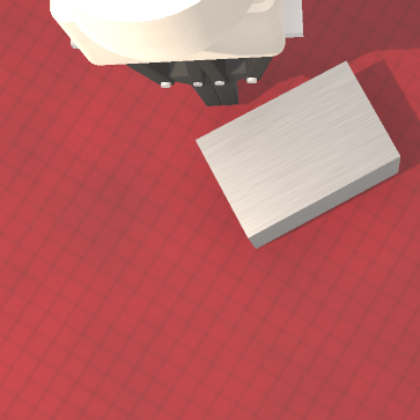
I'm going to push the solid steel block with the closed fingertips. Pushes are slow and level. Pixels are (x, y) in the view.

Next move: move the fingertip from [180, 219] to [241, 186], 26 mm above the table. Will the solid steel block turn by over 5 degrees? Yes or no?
No

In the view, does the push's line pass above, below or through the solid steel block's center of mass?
Through it

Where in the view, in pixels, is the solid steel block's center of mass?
[300, 156]
